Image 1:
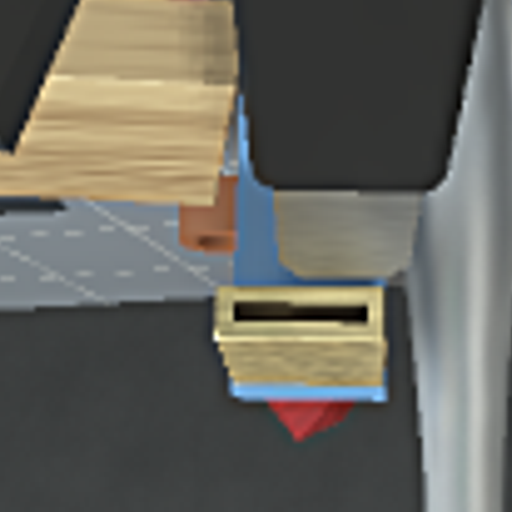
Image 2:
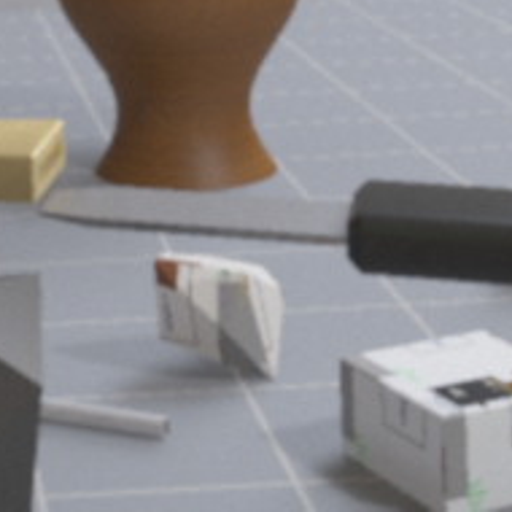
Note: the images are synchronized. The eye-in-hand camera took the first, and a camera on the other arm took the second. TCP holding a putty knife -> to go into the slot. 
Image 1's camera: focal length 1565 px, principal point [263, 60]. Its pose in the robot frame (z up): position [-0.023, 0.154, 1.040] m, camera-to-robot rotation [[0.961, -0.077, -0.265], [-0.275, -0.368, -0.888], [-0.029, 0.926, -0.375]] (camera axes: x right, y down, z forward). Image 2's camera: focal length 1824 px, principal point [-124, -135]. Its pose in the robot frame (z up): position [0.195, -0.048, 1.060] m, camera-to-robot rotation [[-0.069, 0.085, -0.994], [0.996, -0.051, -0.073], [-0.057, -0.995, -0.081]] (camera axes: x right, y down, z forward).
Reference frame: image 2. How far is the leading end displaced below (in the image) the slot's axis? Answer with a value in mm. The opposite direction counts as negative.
6
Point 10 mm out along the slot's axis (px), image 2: [116, 161]
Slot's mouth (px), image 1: [300, 312]
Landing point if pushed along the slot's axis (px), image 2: [44, 202]

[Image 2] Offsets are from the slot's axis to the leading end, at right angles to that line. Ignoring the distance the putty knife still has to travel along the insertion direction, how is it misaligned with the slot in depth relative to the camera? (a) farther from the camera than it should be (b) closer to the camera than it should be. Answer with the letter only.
b

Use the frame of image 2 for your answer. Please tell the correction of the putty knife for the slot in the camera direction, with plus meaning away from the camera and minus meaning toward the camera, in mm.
+4 mm
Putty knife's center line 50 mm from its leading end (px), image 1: [350, 134]
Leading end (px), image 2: [46, 202]
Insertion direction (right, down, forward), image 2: [-0.96, 0.03, 0.29]
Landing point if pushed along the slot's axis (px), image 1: [343, 276]
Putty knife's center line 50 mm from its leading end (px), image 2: [399, 227]

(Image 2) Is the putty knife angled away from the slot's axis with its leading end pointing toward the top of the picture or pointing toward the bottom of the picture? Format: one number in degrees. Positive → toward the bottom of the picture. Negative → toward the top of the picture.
-2.7

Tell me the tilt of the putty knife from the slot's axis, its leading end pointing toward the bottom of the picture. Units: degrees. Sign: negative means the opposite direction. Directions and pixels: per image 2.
-2.7
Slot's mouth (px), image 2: [50, 160]

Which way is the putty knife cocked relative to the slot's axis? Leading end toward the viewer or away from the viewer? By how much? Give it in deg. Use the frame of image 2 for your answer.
Away, 0.8 degrees

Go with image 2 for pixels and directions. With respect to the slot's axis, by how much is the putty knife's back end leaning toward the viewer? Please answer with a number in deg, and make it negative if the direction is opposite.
0.8
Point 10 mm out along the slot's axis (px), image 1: [297, 293]
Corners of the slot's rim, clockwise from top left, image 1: [233, 301], [368, 303], [368, 322], [232, 320]
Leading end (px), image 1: [343, 275]
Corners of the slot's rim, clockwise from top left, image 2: [61, 137], [62, 154], [39, 184], [38, 167]
